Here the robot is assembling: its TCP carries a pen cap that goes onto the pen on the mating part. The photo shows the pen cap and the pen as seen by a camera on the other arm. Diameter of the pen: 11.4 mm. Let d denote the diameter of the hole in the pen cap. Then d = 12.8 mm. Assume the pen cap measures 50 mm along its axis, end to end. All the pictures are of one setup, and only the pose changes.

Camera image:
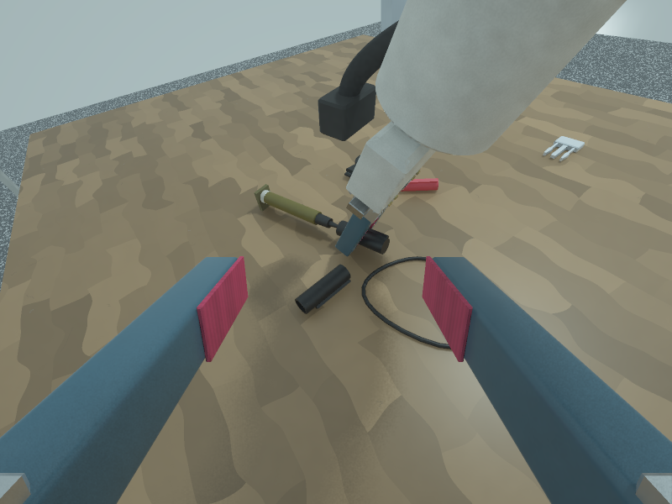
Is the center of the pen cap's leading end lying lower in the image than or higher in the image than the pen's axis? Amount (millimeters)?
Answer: 0 mm

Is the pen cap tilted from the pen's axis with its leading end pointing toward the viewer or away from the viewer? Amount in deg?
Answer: 0°
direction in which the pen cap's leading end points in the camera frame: [-0.80, -0.37, 0.46]
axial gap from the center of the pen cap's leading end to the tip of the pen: 3 mm

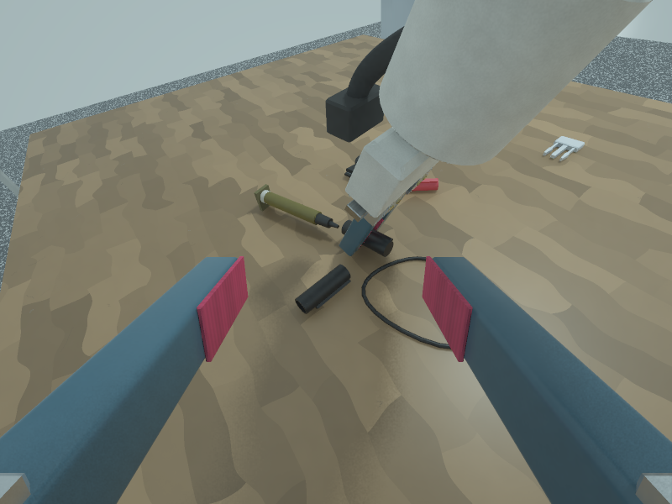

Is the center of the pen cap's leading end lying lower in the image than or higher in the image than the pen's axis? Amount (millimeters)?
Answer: higher, 3 mm

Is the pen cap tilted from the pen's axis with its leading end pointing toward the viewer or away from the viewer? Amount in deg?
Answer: away, 3°
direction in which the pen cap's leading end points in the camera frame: [-0.74, -0.44, 0.50]
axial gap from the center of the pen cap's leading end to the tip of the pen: 7 mm

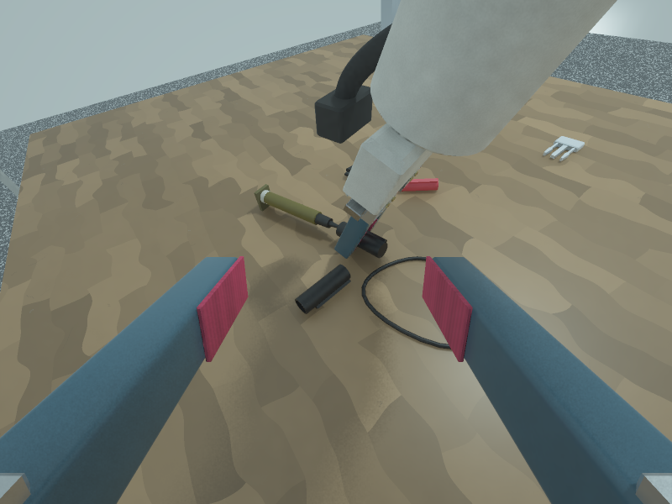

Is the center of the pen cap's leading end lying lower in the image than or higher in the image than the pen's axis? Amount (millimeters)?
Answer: lower, 1 mm

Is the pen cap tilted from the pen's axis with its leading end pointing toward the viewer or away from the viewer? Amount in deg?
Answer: away, 4°
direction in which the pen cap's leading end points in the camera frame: [-0.74, -0.43, 0.52]
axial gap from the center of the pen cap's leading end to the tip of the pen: 3 mm

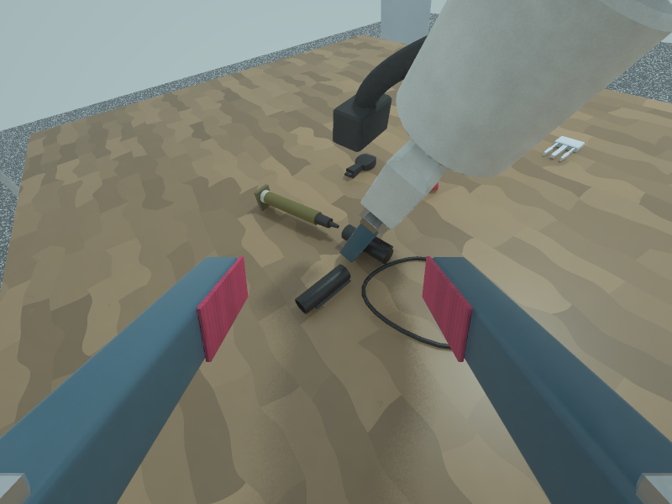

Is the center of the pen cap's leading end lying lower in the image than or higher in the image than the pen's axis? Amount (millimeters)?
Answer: lower, 1 mm

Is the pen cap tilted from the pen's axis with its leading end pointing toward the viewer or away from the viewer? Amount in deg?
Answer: 0°
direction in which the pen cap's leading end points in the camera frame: [-0.75, -0.49, 0.45]
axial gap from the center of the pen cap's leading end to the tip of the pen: 9 mm

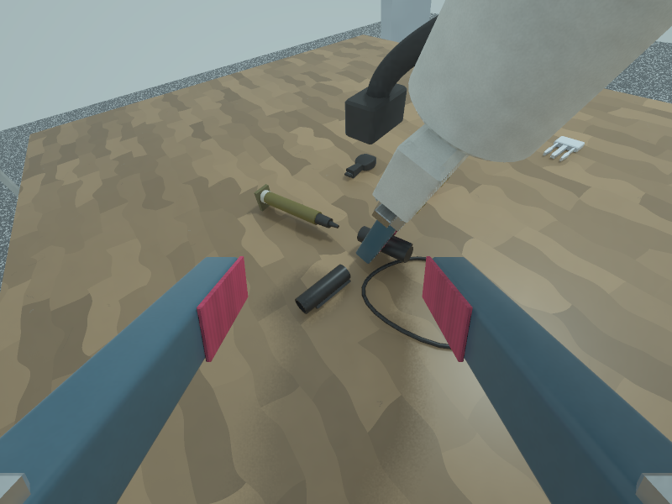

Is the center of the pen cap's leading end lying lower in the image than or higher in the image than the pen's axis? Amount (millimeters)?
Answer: higher, 3 mm

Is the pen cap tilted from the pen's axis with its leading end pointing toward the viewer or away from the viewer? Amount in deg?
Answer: away, 3°
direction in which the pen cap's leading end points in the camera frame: [-0.77, -0.40, 0.50]
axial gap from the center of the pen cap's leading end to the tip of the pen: 26 mm
